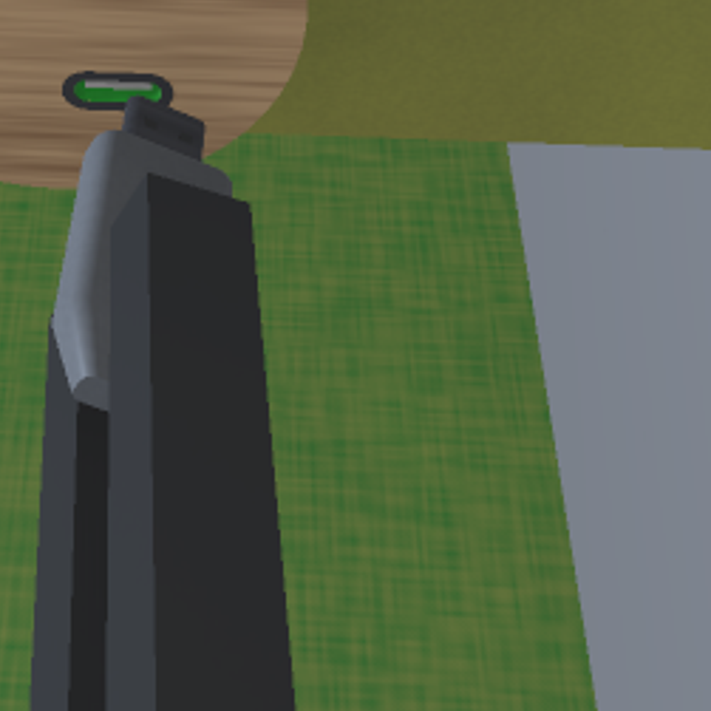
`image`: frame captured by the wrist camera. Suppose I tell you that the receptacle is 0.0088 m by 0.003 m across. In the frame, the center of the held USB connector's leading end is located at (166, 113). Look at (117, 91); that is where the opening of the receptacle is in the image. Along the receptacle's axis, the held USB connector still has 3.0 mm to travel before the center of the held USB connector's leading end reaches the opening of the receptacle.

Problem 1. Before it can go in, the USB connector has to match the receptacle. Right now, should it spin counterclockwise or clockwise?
counterclockwise
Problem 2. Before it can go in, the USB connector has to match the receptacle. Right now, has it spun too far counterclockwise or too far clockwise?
clockwise
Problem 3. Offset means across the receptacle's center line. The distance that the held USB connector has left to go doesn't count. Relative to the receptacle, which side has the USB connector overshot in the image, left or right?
Right
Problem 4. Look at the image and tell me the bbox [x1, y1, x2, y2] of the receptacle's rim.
[74, 80, 161, 103]
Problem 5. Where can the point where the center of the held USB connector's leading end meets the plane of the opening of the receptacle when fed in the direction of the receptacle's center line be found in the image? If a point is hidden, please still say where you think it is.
(167, 91)
